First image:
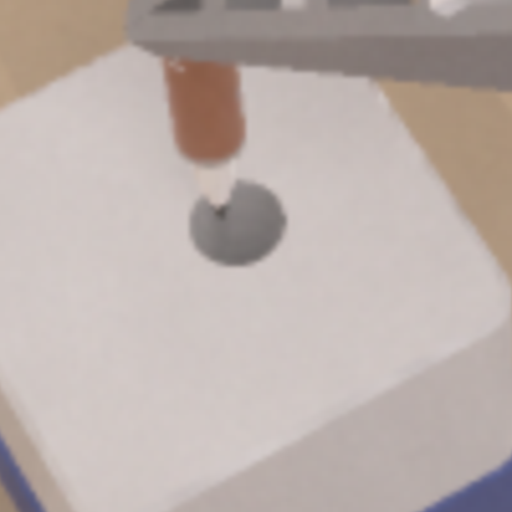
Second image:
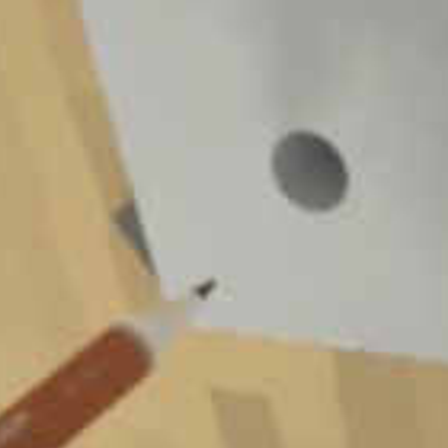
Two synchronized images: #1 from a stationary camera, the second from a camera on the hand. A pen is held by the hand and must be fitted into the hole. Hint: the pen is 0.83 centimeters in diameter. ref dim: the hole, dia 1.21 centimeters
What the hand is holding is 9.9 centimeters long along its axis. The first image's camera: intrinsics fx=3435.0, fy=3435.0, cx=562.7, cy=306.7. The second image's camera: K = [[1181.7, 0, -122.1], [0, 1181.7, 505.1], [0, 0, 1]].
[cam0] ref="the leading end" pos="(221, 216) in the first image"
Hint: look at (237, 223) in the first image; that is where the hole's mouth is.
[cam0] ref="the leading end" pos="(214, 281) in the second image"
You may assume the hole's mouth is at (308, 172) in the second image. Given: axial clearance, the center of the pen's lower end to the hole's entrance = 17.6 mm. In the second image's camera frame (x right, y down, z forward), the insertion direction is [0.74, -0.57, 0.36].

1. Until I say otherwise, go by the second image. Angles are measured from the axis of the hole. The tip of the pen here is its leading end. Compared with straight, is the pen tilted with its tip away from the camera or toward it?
It's tilted with its tip away from the camera.

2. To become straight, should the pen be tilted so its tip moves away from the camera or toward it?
It should be tilted so its tip moves toward the camera.

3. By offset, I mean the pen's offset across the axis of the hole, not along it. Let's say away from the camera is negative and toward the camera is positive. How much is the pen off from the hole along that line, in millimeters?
-7.5 mm

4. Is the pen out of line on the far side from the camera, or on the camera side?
On the far side from the camera, 7.5 mm.

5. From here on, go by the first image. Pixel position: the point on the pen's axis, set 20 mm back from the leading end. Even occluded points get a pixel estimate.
(209, 128)

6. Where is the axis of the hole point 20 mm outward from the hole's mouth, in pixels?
(221, 144)

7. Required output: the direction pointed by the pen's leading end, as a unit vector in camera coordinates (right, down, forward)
[-0.02, 0.47, 0.88]

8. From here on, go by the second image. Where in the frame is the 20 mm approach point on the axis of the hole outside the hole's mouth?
(214, 245)

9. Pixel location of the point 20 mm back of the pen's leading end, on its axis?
(120, 358)

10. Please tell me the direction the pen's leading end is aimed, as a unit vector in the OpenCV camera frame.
[0.72, -0.57, 0.40]

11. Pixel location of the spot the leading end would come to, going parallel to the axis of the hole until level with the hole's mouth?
(293, 219)

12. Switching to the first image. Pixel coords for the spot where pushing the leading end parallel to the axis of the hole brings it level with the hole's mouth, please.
(235, 283)
